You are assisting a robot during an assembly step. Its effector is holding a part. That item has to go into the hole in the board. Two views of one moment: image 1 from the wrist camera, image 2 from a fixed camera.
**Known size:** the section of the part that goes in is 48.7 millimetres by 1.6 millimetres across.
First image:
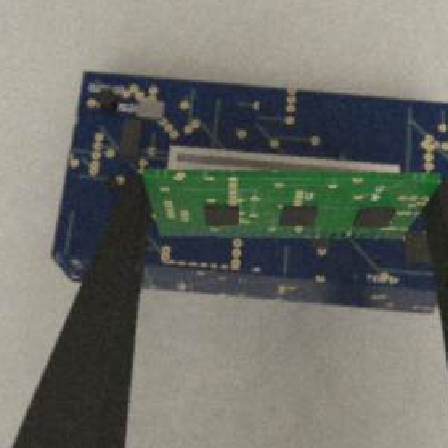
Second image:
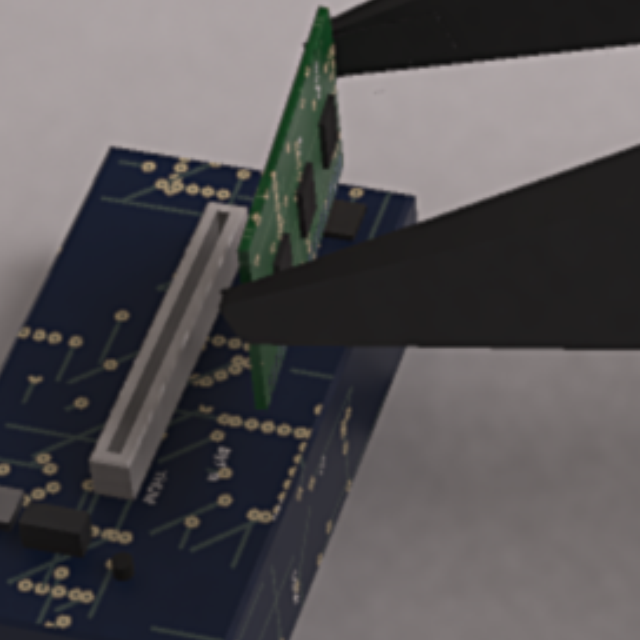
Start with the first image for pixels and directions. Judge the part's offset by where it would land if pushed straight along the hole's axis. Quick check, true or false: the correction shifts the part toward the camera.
False
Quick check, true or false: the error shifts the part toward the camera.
True
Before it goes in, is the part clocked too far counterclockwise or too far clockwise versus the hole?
counterclockwise
